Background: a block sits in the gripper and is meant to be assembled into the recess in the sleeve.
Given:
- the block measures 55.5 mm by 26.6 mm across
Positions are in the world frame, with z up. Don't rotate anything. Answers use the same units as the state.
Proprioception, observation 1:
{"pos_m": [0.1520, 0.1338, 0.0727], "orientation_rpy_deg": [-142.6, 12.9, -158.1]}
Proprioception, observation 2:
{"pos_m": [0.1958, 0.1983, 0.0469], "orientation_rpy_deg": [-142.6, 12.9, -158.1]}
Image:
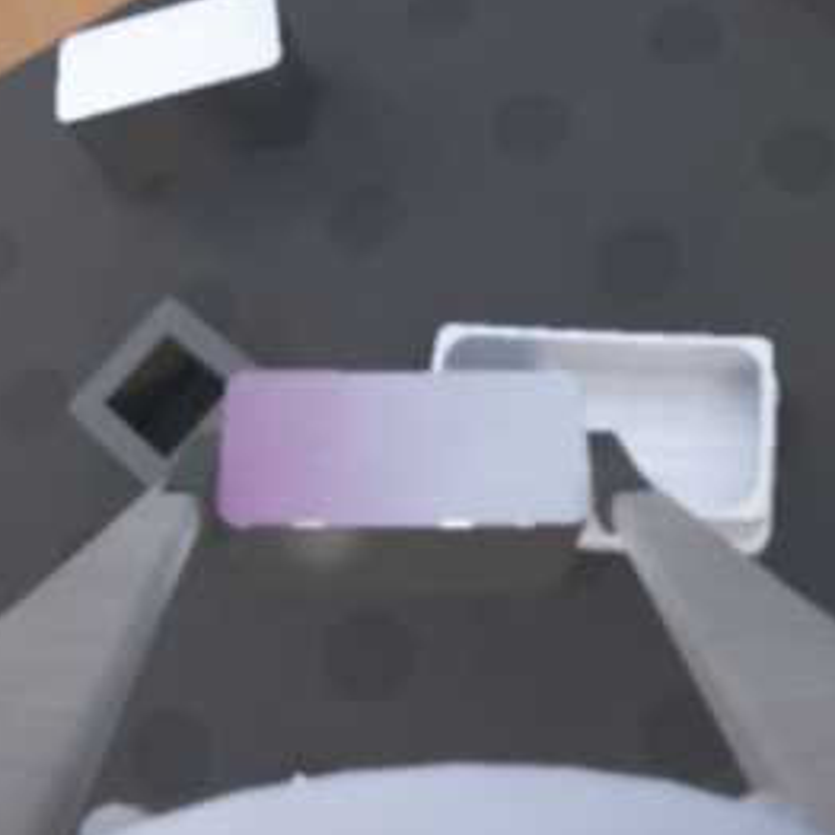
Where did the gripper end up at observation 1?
[0.1520, 0.1338, 0.0727]
